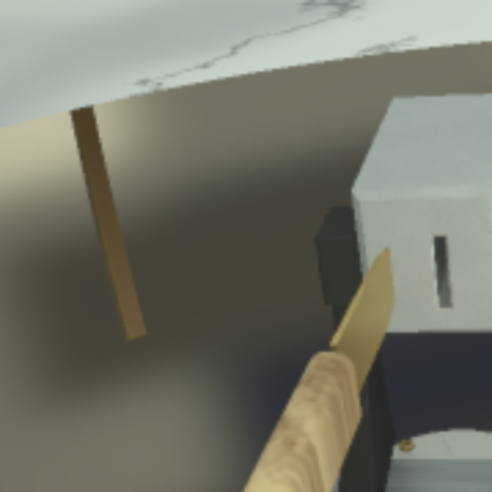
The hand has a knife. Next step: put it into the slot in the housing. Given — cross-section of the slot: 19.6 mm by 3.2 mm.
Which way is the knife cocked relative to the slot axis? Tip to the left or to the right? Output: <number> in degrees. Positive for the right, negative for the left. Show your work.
Tip at (391, 273)
50 mm back along its center line: (332, 398)
If it were straight, that would be at (357, 398)
The difference has a component of 24.9 px to the left
At about 5.19 px/mm, that's 24.9 / 5.19 = 4.8 mm
Its rear end leans asin(4.8 / 50) = 6° that way, so its tip points to the right
Answer: +6

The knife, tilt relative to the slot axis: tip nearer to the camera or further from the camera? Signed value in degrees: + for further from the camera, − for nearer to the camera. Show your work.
Tip at (391, 273)
50 mm back along its center line: (332, 398)
If it were straight, that would be at (357, 398)
The difference has a component of 5.7 px further from the camera
At about 4.11 px/mm, that's 5.7 / 4.11 = 1.4 mm
Its rear end leans asin(1.4 / 50) = 2° that way, so its tip points nearer to the camera
Answer: -2

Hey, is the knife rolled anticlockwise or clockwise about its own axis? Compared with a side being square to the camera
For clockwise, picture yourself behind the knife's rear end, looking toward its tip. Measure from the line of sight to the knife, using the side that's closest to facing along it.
Anticlockwise

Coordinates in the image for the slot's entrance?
(442, 273)

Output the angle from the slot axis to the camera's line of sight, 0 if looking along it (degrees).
29

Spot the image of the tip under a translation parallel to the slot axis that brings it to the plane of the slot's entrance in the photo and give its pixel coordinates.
(392, 267)

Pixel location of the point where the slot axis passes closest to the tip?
(441, 279)
